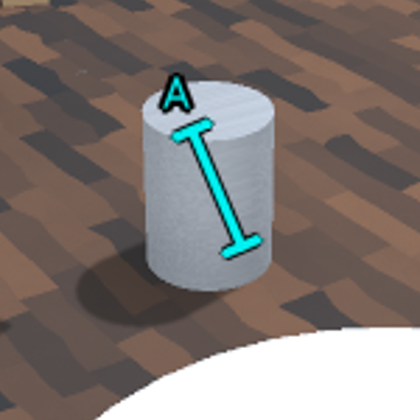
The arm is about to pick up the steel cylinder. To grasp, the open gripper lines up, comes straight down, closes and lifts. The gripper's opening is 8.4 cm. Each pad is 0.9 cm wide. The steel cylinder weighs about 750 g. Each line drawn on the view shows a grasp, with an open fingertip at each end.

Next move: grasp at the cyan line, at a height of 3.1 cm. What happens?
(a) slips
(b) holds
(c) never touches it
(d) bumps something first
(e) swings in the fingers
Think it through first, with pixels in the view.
Open fingertips: (192, 130) and (241, 246)
Way in: clear.
The fingers overlap it by 2.9 cm from their tips.
Width at the pads: 4.4 cm
Once gripped, the pads press on it head-on.
Weight: about 750 g
Center of mass: (208, 184), 0.2 cm horizontally from the middle of where it's gripped
The pads can hold that.
Answer: b
